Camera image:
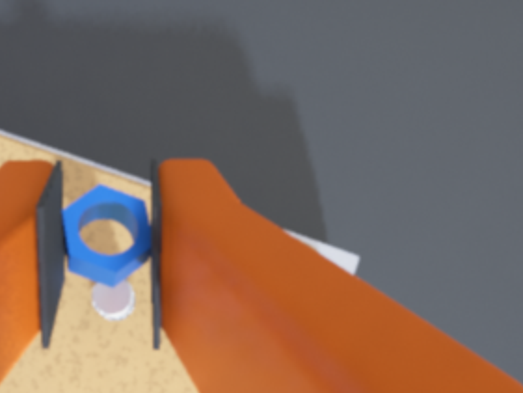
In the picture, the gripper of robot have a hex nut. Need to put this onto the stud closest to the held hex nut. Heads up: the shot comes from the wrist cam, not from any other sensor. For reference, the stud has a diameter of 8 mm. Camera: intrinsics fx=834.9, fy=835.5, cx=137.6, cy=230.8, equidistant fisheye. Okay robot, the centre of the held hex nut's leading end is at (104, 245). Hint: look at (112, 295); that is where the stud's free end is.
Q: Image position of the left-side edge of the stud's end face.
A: (91, 295)

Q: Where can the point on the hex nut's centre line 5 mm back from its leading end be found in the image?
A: (107, 232)

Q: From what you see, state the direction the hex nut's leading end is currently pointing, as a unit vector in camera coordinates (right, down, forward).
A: [-0.11, 0.41, 0.91]

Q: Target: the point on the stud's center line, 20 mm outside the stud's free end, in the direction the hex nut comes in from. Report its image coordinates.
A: (105, 283)

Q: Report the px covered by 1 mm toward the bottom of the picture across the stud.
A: 5.4

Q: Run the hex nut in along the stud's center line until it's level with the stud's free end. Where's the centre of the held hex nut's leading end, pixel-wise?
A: (113, 265)

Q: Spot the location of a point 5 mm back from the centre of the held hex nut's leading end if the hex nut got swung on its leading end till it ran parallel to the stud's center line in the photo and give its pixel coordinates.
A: (102, 240)

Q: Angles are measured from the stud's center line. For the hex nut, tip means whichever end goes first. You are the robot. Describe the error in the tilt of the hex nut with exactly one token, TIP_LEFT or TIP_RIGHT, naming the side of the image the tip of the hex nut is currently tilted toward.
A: TIP_LEFT

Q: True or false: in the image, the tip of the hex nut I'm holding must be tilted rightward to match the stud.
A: True

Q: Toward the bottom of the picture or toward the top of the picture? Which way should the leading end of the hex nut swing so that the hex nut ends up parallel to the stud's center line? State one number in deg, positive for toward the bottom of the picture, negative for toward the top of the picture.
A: -14

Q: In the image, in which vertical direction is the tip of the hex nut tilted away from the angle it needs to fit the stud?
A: Down

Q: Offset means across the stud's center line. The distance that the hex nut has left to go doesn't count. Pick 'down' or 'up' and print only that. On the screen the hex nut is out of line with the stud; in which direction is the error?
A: up
